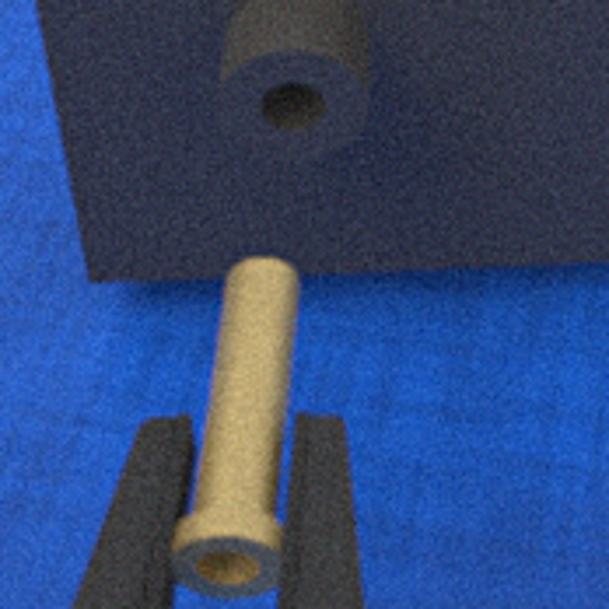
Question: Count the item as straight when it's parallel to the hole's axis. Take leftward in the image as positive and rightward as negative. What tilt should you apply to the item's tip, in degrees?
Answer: 2°
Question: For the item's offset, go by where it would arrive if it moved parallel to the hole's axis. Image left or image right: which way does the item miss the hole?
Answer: Image left
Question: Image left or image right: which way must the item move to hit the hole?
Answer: Image right
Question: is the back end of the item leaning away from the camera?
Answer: yes
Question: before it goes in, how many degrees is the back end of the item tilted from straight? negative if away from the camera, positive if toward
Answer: -2°
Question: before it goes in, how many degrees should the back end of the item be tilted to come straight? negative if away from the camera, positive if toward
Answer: +2°
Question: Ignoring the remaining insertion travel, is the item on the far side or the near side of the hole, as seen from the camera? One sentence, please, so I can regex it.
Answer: It is on the near side.
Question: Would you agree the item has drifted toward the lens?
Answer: Yes
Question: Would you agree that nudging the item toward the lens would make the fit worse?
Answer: Yes
